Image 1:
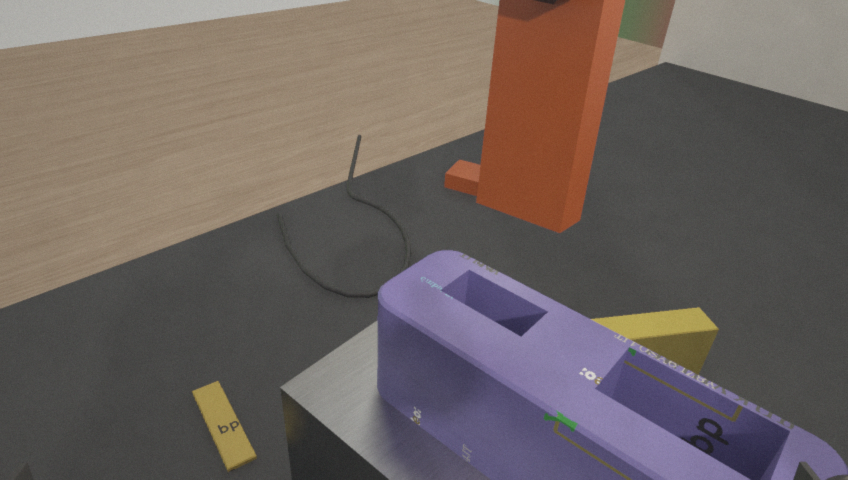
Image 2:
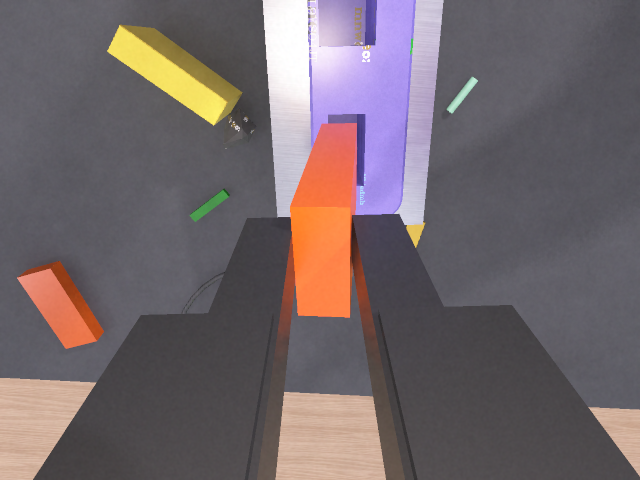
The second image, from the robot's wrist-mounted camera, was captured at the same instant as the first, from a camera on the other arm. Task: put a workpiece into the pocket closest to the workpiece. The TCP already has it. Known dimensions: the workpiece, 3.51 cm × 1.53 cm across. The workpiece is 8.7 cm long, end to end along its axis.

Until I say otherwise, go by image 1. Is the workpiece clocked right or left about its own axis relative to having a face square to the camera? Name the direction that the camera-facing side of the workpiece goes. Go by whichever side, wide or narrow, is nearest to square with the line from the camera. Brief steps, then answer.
Across its tip, its midline runs from [487, 197] to [570, 226]
Square to the camera, that would run from [479, 204] to [575, 218]
So it's rolled about 27° left
Answer: left
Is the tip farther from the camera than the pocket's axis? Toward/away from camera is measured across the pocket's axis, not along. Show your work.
Image 1: tip at [527, 211], pocket at [493, 300]
Image 2: tip at [339, 162], pocket at [346, 151]
Let g be the gap along the axis, d the offset away from image 1's camera, and s the offset to the right in image 1
s ≈ 7.2 mm
In image 1 it looks 34.4 mm out along the axis: 0.78 g + 0.63 d - 0.01 s = 34.4
In image 2 it looks -4.2 mm across the axis (right is positive): -0.97 d - 0.23 s = -4.2
Solving: g = 42.1 mm, d = 2.6 mm
Answer: yes
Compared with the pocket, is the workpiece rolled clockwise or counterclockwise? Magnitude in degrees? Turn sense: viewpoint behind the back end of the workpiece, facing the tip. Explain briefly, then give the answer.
Across its tip, its midline runs from [487, 197] to [570, 226]
Matched to the pocket, that would run from [487, 197] to [569, 226]
So it's rolled about 1° counterclockwise
Answer: 1 degree counterclockwise
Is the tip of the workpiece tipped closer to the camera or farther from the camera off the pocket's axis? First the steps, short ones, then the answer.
If it were straight, the workpiece would be seen about 60° from end-on
It's seen about 67° from end-on
Its back end leans 67 - 60 = 7° farther from the camera, so its tip points closer to the camera
Answer: closer
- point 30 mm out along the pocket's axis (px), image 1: [502, 239]
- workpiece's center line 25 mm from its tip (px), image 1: [537, 146]
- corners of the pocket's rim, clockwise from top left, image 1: [439, 290], [469, 269], [548, 311], [521, 336]
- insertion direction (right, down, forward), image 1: [-0.05, 0.83, 0.56]
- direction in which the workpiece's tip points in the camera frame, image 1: [-0.06, 0.89, 0.45]
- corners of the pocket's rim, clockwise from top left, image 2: [327, 114], [365, 113], [363, 186], [328, 186]
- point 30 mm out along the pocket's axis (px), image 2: [350, 165]
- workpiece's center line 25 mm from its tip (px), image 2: [336, 182]
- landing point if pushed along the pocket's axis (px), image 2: [336, 142]
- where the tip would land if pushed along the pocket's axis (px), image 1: [511, 299]
